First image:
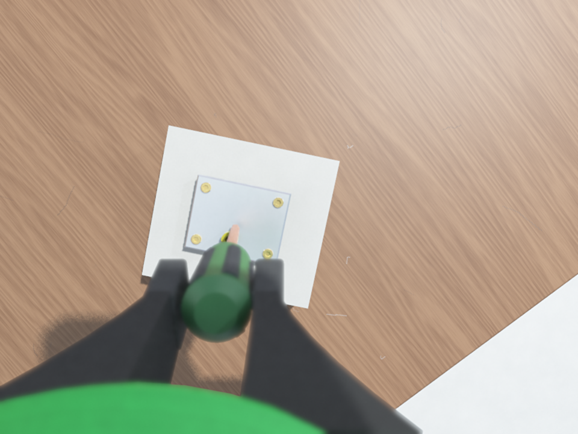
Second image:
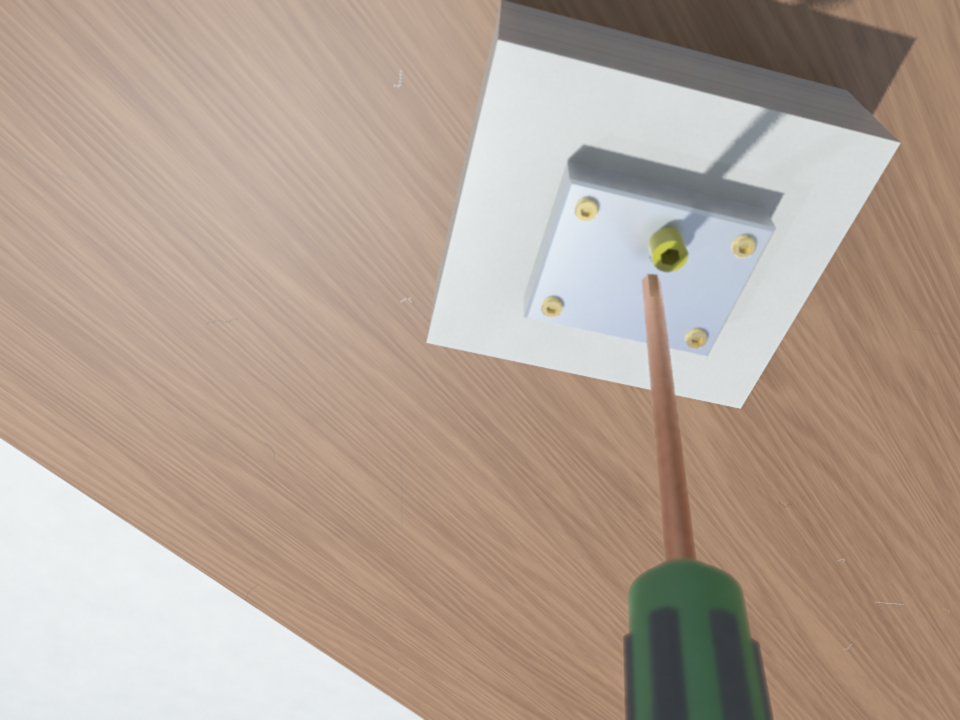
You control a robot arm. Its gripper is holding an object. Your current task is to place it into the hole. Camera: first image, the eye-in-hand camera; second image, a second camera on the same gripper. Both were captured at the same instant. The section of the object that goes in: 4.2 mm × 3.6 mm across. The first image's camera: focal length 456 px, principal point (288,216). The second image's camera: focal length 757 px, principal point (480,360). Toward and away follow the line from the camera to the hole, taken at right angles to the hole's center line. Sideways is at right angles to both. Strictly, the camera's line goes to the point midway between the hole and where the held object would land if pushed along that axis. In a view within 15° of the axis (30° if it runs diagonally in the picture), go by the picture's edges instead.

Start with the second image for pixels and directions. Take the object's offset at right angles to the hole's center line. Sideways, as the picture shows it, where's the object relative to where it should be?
Too far left
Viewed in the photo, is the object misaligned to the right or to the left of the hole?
Left
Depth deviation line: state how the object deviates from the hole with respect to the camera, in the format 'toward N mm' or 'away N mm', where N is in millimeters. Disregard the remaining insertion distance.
away 4 mm
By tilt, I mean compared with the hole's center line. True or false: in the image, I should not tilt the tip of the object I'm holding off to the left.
False
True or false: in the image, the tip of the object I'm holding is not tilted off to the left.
True
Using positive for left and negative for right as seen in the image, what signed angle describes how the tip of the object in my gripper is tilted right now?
-4°
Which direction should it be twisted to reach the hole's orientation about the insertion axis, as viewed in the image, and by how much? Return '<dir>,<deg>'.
clockwise,12
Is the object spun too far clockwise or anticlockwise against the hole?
anticlockwise
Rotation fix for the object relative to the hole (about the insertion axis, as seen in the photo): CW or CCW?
CW
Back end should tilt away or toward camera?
away
